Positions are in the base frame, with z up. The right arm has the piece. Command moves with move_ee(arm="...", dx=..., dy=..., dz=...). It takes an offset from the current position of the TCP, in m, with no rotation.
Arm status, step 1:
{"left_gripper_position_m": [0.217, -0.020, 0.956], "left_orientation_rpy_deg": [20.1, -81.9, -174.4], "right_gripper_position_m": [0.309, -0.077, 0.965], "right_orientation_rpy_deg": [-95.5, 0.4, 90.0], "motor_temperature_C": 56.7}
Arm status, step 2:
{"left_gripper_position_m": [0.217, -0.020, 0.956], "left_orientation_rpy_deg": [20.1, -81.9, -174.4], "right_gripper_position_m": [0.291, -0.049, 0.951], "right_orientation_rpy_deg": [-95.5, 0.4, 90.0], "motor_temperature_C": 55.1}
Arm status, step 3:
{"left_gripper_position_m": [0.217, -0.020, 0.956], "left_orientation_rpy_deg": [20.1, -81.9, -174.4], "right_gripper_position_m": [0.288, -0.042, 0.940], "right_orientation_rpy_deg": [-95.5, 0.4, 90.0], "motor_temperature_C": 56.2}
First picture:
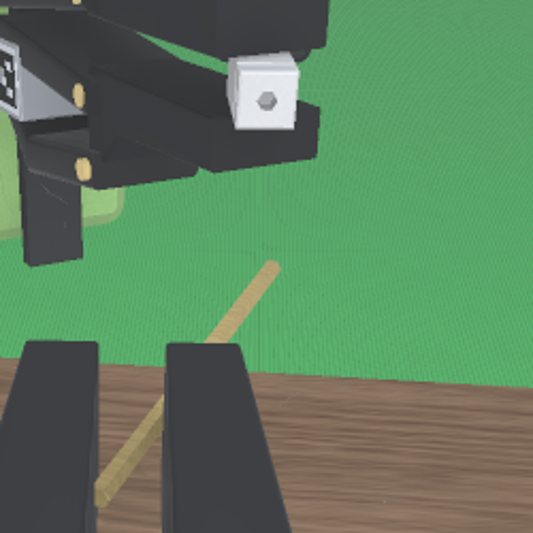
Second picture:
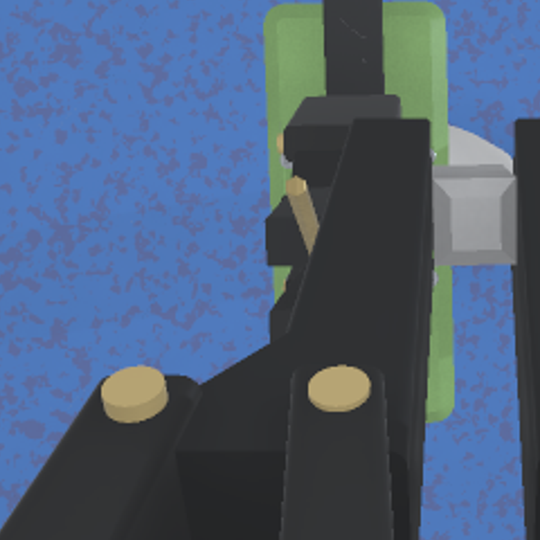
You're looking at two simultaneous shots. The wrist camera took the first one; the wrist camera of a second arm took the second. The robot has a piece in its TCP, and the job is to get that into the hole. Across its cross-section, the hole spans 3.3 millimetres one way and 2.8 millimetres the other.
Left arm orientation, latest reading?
[20.1, -81.9, -174.4]

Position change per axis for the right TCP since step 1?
[-0.021, 0.035, -0.025]
